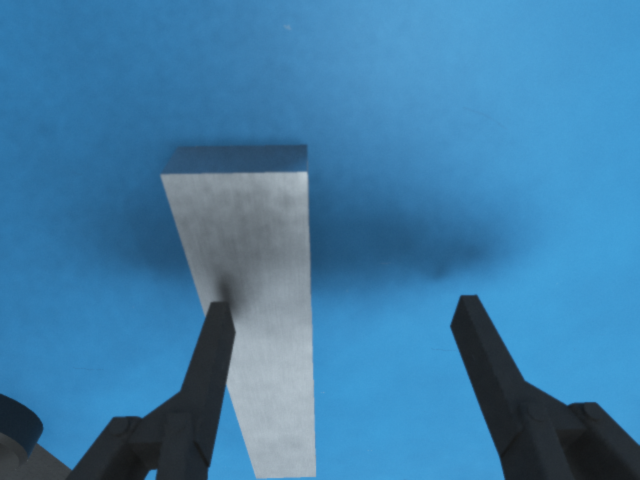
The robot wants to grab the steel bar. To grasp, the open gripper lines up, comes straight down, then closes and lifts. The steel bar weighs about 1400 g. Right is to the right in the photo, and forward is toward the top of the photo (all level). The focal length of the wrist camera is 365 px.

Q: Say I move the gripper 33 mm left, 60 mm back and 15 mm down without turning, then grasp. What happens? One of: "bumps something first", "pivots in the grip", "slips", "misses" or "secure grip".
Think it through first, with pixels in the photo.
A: Open fingertips: (190, 372) and (355, 367)
Their height above the table: 7 mm
Way in: clear.
The fingers overlap it by 11 mm from their tips.
Width at the pads: 41 mm
Once gripped, the pads press on it head-on.
Weight: about 1400 g
Center of mass: (272, 372), 1 mm horizontally from the middle of where it's gripped
The pads can hold that.
Answer: secure grip

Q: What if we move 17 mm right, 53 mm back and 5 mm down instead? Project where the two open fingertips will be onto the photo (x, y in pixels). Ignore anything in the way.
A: (286, 380) and (461, 375)

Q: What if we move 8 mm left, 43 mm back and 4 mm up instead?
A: (228, 389) and (418, 383)

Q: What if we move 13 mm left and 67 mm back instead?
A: (226, 405) and (397, 400)
